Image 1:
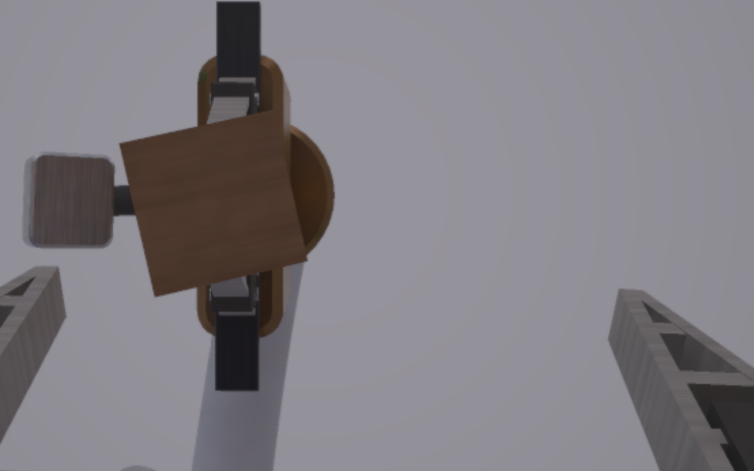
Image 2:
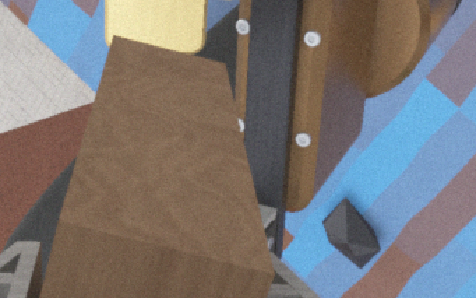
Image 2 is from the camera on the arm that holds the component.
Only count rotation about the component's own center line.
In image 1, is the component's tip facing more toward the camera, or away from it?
toward

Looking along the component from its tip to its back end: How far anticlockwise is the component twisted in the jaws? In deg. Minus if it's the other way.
13

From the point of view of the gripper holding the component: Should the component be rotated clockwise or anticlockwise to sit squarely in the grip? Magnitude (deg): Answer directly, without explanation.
13° anticlockwise

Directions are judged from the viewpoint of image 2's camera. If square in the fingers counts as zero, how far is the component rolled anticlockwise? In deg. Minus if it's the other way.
-13
